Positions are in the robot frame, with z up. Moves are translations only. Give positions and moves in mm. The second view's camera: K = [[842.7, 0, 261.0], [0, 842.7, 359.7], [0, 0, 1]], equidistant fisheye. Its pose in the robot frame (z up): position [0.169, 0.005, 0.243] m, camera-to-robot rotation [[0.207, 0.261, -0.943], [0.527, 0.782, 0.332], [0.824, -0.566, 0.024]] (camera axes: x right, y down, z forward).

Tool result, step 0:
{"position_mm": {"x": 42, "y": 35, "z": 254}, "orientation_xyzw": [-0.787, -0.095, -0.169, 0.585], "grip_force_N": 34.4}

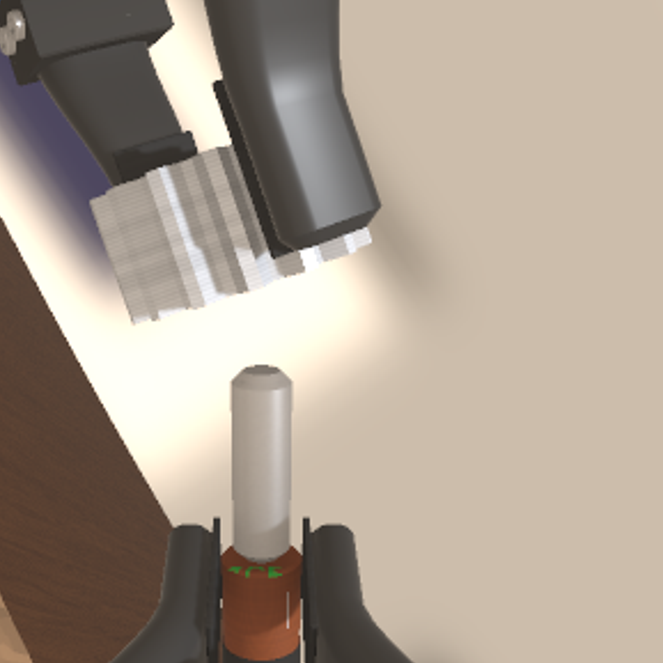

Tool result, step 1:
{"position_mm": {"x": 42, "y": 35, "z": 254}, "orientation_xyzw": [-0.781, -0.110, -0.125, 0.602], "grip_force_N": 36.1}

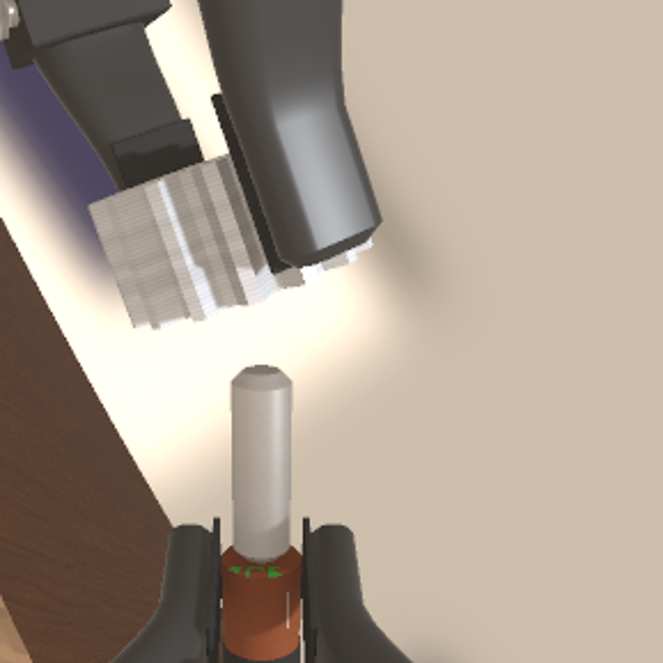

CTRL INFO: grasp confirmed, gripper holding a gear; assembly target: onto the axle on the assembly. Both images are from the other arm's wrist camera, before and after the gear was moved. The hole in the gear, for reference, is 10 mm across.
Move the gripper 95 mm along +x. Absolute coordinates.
{"x": 137, "y": 35, "z": 254}
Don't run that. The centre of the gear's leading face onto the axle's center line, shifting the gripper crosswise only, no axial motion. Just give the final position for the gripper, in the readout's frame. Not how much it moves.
{"x": 49, "y": 35, "z": 254}
